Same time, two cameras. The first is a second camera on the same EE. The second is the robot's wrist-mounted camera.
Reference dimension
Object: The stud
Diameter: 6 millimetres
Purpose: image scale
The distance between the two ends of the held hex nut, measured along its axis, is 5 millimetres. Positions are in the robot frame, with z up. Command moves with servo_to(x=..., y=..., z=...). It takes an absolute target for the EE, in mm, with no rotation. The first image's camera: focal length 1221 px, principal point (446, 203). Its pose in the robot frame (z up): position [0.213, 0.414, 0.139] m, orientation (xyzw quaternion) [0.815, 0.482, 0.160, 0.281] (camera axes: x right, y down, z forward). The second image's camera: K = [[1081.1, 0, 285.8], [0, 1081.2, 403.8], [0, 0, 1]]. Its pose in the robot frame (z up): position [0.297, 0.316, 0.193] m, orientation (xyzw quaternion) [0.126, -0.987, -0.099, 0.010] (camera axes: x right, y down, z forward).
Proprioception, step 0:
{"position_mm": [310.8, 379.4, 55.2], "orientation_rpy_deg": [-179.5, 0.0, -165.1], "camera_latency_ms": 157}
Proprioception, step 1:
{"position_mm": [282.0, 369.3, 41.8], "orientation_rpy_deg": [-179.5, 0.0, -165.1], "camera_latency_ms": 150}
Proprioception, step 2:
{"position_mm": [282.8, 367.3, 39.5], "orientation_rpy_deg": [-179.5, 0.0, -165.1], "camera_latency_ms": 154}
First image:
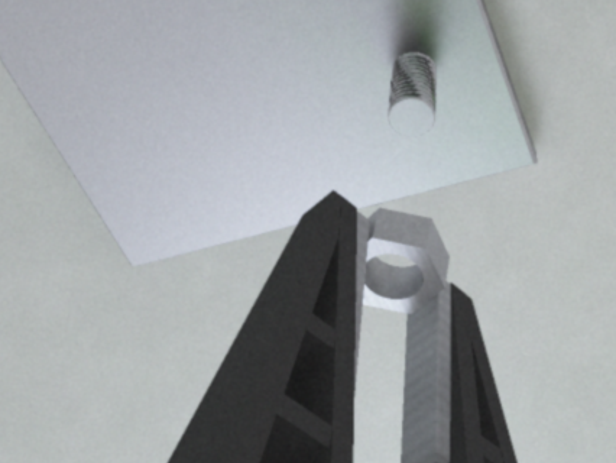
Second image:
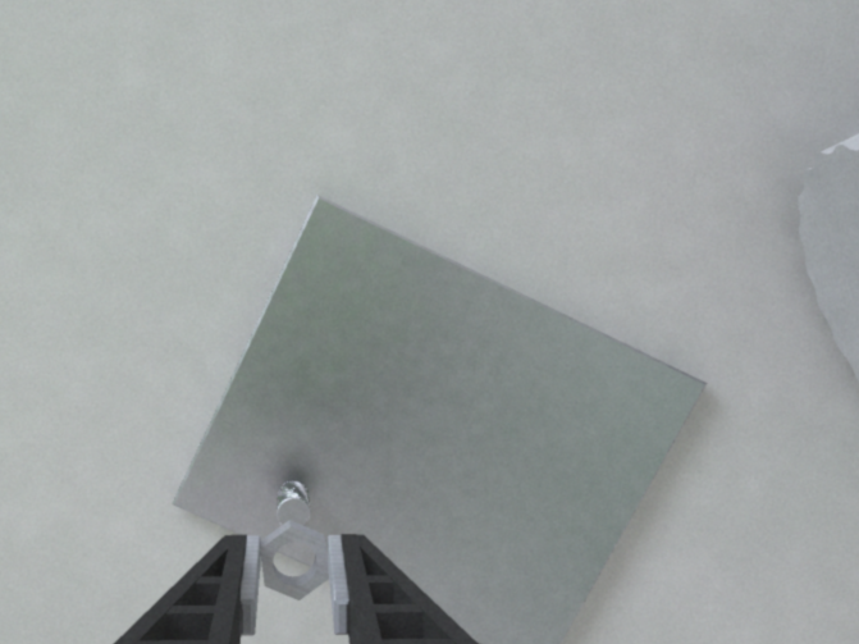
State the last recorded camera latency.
154 ms

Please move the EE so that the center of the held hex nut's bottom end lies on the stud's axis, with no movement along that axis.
servo_to(x=282.6, y=368.1, z=39.5)

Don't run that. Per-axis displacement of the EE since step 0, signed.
[-28.0, -12.1, -15.7]
